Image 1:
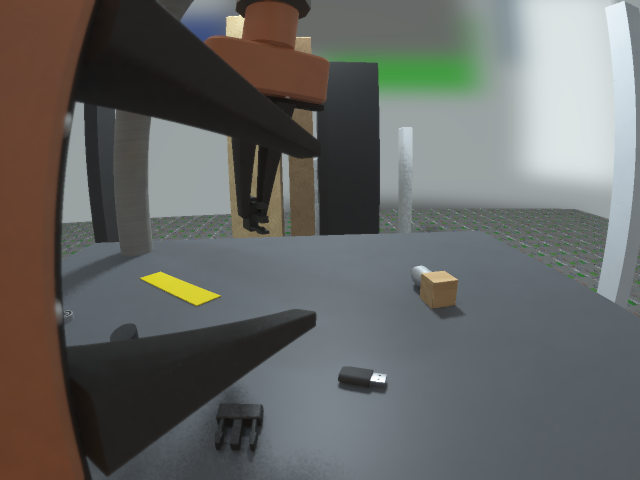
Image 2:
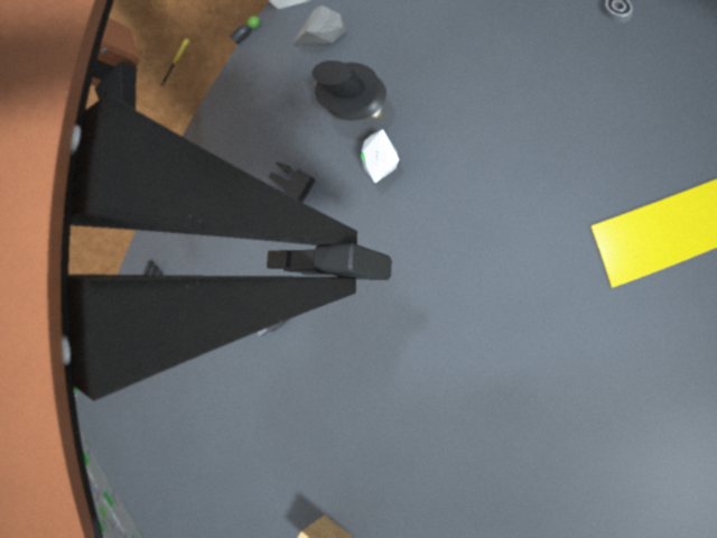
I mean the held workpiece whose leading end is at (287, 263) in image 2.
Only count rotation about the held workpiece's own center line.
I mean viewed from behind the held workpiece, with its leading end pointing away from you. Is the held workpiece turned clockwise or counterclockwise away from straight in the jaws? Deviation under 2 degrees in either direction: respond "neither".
Clockwise

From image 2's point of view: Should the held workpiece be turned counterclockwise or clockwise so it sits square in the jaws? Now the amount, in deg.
6 degrees counterclockwise

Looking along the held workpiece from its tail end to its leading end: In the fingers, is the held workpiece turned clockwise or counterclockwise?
Clockwise
